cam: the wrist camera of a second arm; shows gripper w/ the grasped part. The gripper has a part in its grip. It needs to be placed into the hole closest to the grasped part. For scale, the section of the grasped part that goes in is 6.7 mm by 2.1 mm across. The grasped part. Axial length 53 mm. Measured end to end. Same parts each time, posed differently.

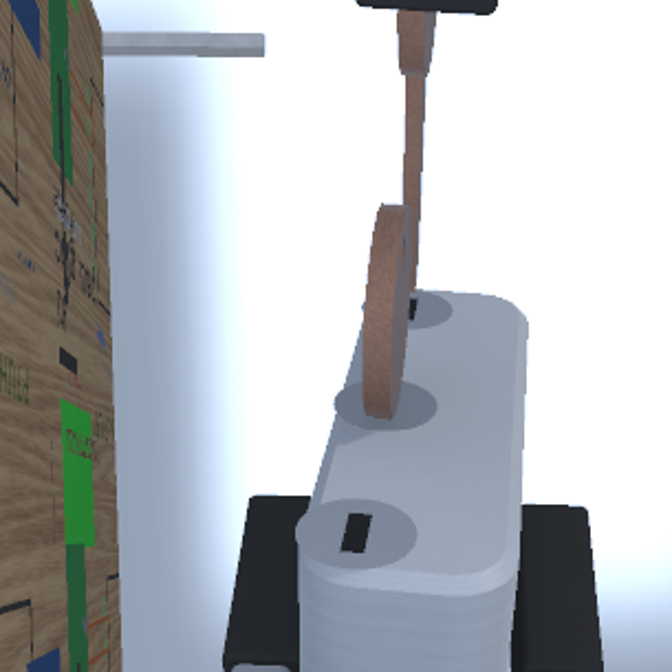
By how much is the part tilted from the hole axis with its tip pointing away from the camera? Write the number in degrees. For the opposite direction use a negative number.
0
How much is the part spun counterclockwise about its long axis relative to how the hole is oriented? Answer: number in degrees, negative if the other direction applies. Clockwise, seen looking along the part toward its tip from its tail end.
0
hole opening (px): (407, 308)
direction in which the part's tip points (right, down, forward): [-0.04, 0.82, 0.57]

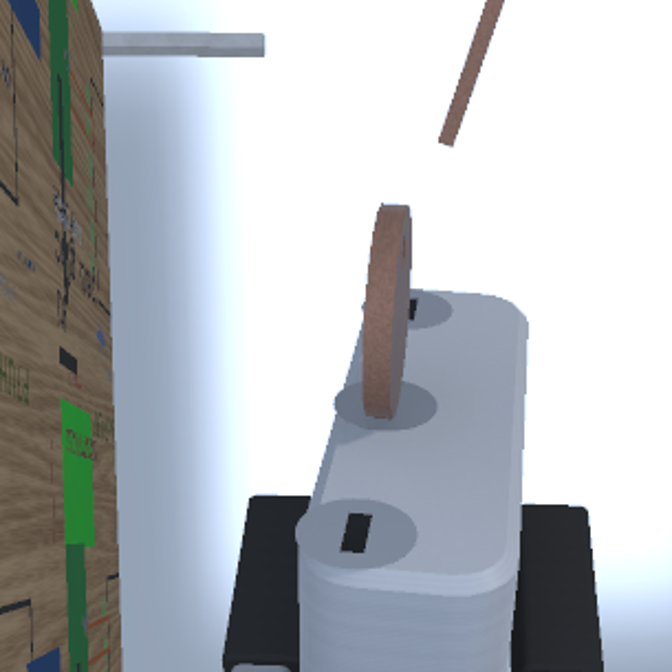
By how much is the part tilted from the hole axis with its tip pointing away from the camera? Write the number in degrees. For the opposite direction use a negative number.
-11
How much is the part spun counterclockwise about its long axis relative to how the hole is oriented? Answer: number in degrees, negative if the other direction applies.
-2
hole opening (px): (407, 308)
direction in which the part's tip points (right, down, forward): [-0.33, 0.86, 0.38]

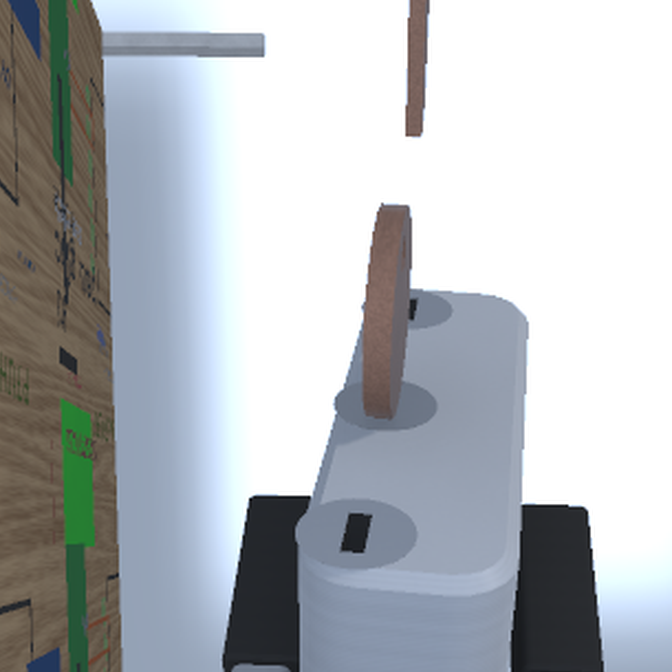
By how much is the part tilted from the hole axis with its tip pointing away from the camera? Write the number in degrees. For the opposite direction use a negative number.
0
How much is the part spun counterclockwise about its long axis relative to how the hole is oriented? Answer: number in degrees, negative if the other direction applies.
0
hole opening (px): (407, 308)
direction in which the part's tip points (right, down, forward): [-0.04, 0.82, 0.57]

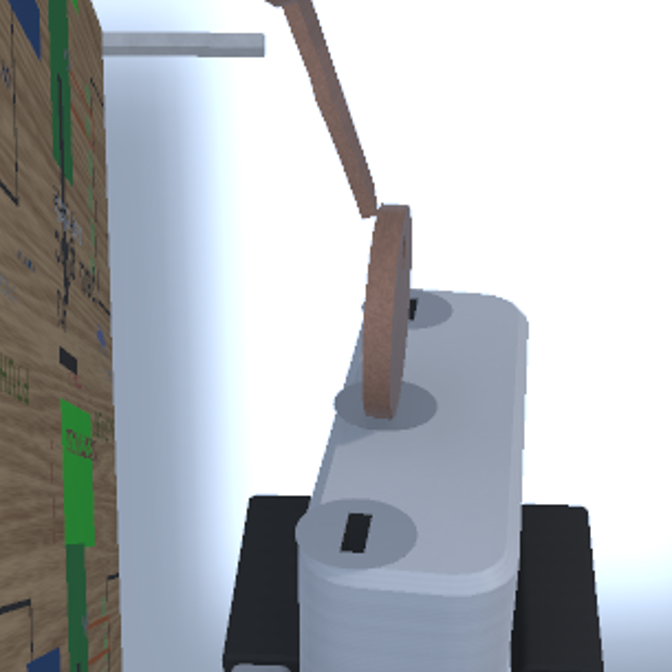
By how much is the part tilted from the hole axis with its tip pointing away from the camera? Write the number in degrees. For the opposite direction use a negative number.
0
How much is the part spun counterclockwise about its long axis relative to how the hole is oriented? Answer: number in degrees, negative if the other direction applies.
-3
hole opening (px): (407, 308)
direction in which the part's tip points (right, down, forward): [0.30, 0.78, 0.54]

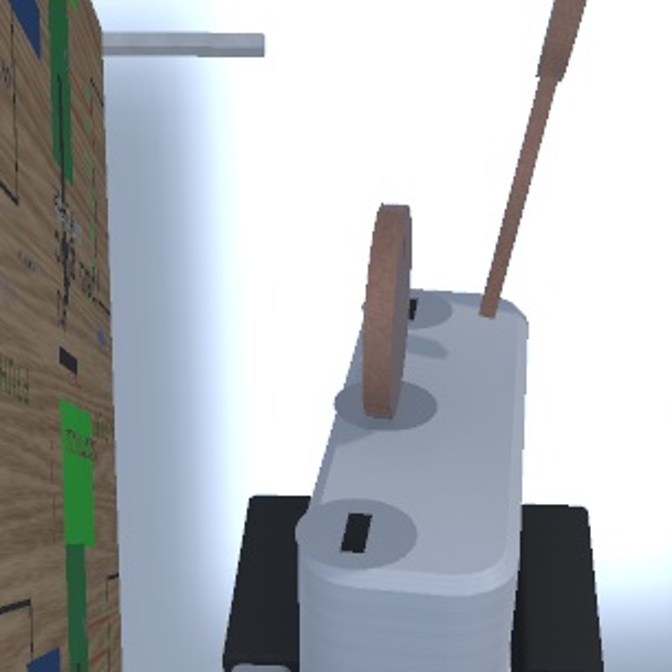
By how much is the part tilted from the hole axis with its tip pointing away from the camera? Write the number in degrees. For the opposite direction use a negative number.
-12
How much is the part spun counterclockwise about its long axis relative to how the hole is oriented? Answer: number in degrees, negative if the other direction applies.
-1
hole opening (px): (407, 308)
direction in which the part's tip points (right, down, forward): [-0.23, 0.89, 0.39]

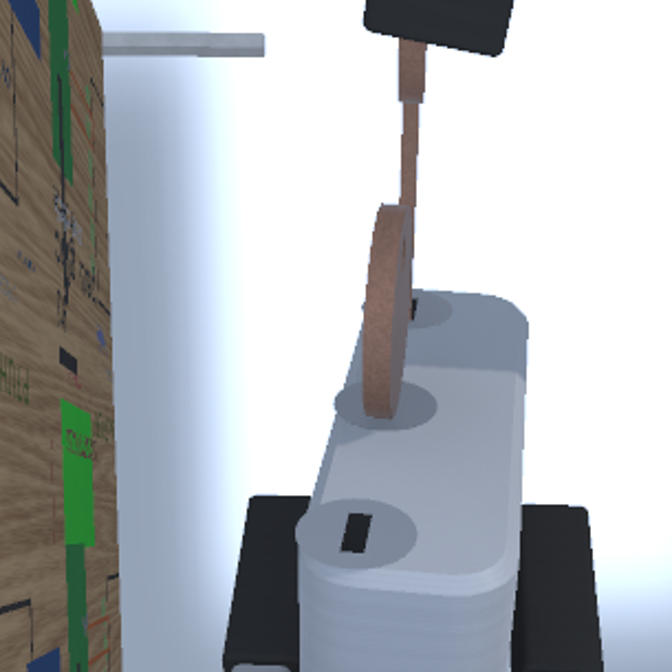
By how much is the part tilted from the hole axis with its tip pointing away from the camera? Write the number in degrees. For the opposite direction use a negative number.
-1
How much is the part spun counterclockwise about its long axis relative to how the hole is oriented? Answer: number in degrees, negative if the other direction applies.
4
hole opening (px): (407, 308)
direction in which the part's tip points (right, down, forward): [-0.04, 0.83, 0.55]

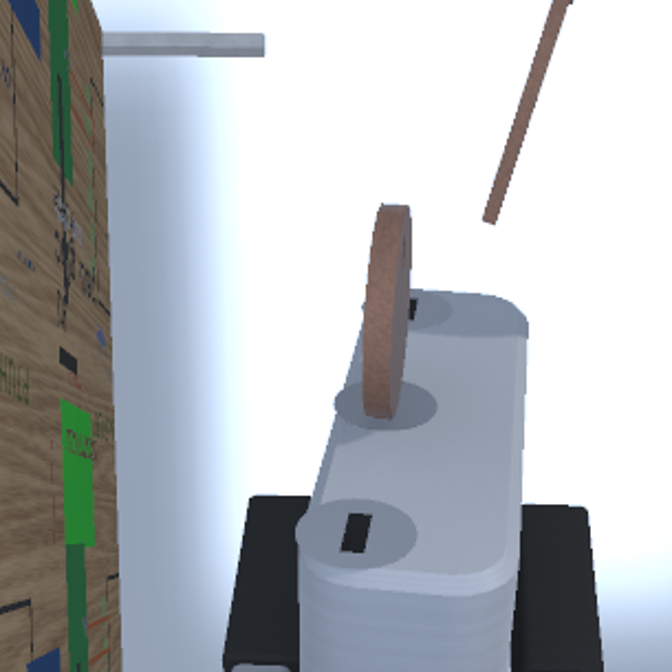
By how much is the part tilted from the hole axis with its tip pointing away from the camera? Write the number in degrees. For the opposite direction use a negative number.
-13
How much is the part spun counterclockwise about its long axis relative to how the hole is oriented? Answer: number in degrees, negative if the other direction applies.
-2
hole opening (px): (407, 308)
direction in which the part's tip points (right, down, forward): [-0.30, 0.88, 0.37]

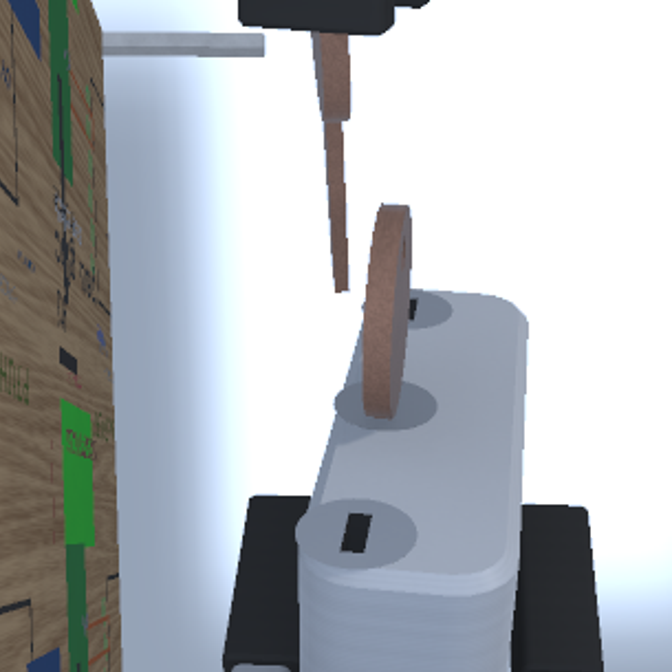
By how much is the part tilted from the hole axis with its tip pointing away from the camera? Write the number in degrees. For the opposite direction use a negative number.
16
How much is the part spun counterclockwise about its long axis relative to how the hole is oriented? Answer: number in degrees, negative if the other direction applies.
13
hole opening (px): (407, 308)
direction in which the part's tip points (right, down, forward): [0.00, 0.62, 0.78]
